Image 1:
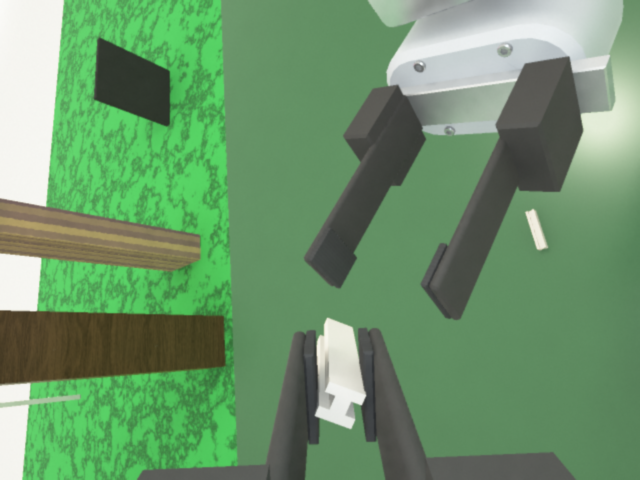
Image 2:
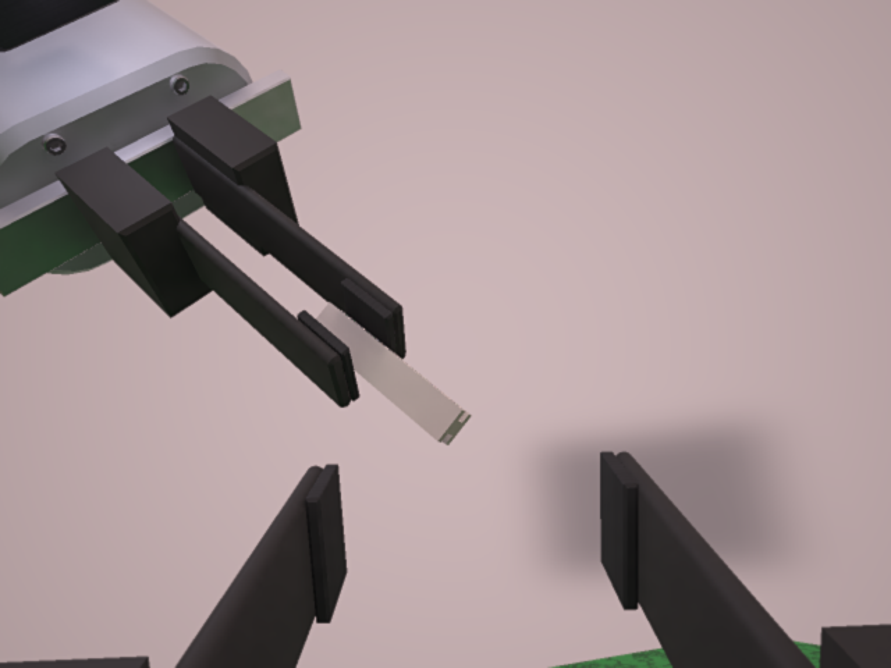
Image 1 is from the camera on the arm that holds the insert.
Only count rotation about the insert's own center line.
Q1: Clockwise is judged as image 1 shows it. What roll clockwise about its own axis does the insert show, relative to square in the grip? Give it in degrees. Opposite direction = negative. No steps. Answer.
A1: 25
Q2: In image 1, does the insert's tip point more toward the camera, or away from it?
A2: Away
